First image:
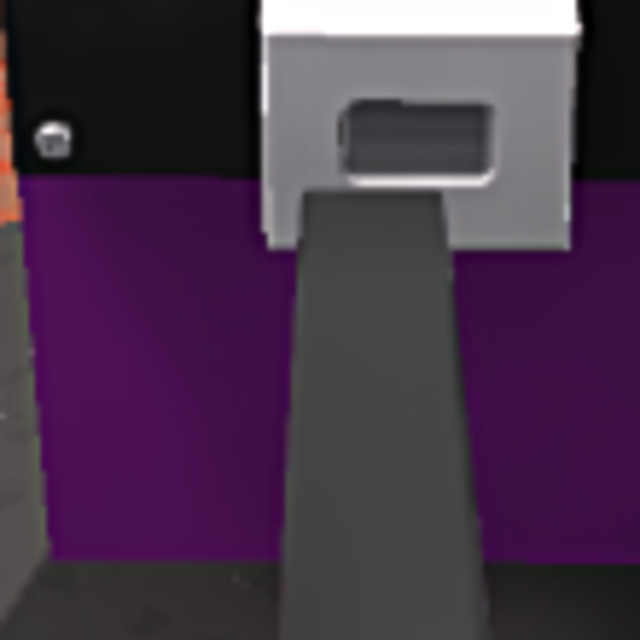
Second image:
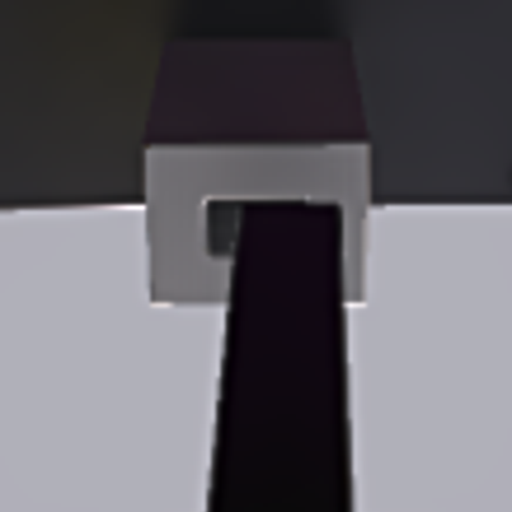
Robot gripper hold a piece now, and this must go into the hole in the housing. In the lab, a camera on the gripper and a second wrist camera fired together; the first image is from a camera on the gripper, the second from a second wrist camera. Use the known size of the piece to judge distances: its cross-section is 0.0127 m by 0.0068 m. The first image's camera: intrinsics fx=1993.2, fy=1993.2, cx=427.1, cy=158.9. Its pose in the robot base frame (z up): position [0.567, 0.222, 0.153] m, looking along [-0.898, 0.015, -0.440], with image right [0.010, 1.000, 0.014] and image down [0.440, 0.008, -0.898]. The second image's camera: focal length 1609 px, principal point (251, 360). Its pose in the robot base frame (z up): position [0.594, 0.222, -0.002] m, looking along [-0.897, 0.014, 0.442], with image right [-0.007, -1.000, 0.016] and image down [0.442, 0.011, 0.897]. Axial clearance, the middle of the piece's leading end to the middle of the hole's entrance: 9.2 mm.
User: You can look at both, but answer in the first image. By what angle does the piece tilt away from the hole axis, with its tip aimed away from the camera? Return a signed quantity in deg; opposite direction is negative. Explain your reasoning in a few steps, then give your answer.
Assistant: Tip at (372, 223)
50 mm back along its center line: (381, 554)
If it were straight, that would be at (361, 578)
The difference has a component of 23.7 px closer to the camera
At about 12.29 px/mm, that's 23.7 / 12.29 = 1.9 mm
Its back end leans asin(1.9 / 50) = 2° that way, so its tip points farther from the camera
Answer: +2
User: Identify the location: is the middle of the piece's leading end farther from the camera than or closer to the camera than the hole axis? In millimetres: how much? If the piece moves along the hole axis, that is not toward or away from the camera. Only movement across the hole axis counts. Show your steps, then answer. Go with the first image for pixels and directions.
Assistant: The first image: tip at (372, 223), hole at (418, 143)
The second image: tip at (289, 227), hole at (256, 226)
Let g be the gap along the axis, d the offset away from the first image's camera, and s the offset to the right in the first image
s ≈ -4.1 mm
In the first image it looks 7.0 mm out along the axis: 0.43 g + 0.9 d + 0.02 s = 7.0
In the second image it looks 0.1 mm out along the axis: 0.37 g - 0.93 d + 0.02 s = 0.1
Solving: g = 9.2 mm, d = 3.5 mm
Answer: farther, 3.5 mm
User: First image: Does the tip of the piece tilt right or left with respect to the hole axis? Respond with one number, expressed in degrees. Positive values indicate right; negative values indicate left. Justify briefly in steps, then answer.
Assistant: Tip at (372, 223)
50 mm back along its center line: (381, 554)
If it were straight, that would be at (361, 578)
The difference has a component of 20.0 px right
At about 15.21 px/mm, that's 20.0 / 15.21 = 1.3 mm
Its back end leans asin(1.3 / 50) = 1° that way, so its tip points left
Answer: -1
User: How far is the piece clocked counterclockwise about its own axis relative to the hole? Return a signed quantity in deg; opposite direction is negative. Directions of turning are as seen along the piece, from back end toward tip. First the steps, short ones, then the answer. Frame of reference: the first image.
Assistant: Across its tip, its midline runs from (300, 223) to (444, 223)
Matched to the hole, that would run from (300, 223) to (444, 223)
So it's rolled about 0°
Answer: 0
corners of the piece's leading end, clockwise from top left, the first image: (299, 188), (445, 188), (443, 257), (300, 258)
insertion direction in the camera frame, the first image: [-0.01, -0.44, 0.90]
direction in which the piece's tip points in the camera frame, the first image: [-0.04, -0.40, 0.91]
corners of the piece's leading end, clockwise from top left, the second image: (236, 202), (342, 201), (341, 252), (238, 252)
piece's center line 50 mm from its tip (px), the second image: (283, 439)
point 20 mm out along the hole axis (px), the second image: (256, 289)
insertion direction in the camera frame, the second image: [0.01, -0.44, 0.90]
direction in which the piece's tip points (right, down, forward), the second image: [0.03, -0.48, 0.88]
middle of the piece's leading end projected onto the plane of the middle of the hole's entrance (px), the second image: (288, 201)
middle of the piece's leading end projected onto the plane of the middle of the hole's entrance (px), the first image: (373, 176)
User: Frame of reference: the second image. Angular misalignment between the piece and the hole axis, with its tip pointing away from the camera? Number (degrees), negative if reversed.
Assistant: -2
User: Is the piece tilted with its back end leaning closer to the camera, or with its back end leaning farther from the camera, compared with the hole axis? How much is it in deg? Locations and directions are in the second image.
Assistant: farther, 2°
